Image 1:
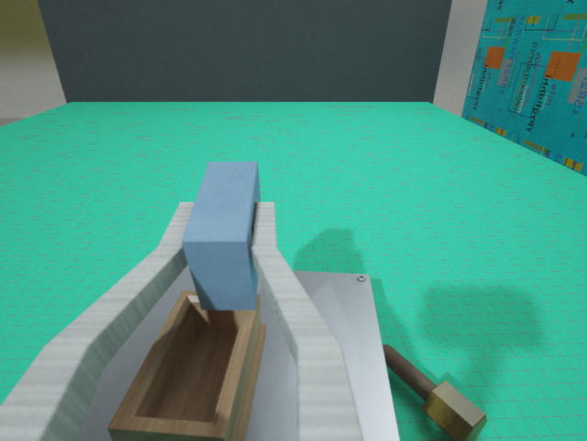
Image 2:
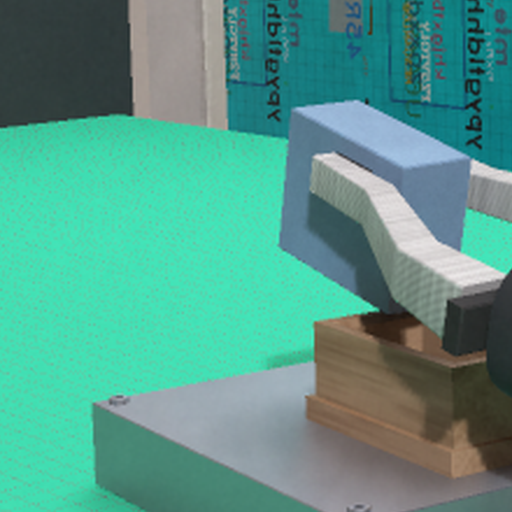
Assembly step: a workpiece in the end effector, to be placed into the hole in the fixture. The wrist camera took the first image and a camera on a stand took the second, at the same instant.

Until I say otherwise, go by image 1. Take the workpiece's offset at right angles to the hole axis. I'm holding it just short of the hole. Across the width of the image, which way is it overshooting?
To the right.
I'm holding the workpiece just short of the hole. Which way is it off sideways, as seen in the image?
Right.
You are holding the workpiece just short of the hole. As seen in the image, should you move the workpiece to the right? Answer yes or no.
No
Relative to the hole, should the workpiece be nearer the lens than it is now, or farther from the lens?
Nearer
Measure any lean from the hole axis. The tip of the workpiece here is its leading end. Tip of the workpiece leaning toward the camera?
No
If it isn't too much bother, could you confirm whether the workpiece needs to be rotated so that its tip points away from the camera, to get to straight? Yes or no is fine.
No
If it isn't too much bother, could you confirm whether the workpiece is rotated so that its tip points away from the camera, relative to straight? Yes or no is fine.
Yes
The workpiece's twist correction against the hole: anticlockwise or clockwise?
The twist correction is clockwise.
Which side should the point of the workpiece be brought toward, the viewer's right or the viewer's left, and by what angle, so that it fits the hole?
The viewer's left, 3.7°
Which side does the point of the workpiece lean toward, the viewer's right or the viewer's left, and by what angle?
The viewer's right, 3.7°
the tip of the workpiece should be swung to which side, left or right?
left
